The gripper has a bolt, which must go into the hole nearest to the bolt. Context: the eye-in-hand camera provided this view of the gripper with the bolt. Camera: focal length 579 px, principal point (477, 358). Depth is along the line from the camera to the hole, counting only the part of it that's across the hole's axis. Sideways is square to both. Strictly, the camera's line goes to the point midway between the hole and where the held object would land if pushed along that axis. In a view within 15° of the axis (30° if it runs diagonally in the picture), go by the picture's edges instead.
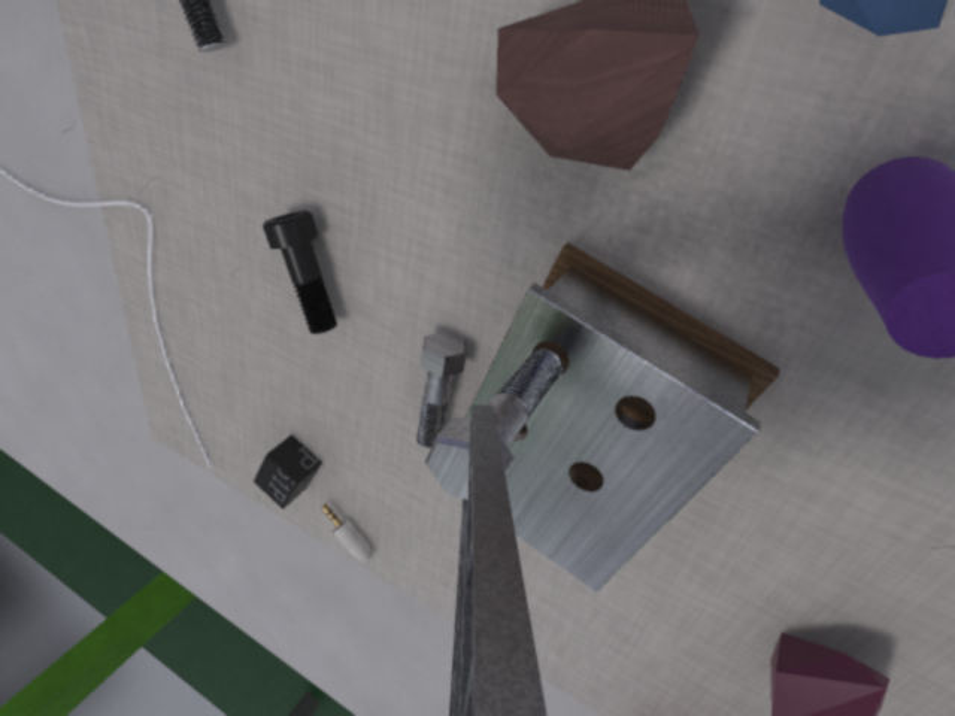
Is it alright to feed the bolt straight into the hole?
Yes. It's lined up and straight, so slide it straight in.

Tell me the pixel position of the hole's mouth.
(550, 358)

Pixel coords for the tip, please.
(545, 364)

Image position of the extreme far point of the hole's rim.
(540, 371)

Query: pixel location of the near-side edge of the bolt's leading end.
(554, 353)

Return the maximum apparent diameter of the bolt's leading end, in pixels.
35 px

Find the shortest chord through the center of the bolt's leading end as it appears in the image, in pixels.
28 px

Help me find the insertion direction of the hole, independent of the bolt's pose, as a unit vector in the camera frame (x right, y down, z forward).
[0.46, -0.45, 0.76]

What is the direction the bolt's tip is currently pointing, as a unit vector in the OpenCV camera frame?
[0.46, -0.45, 0.76]

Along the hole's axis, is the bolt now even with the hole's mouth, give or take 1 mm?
No

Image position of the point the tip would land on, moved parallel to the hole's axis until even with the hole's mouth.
(550, 358)
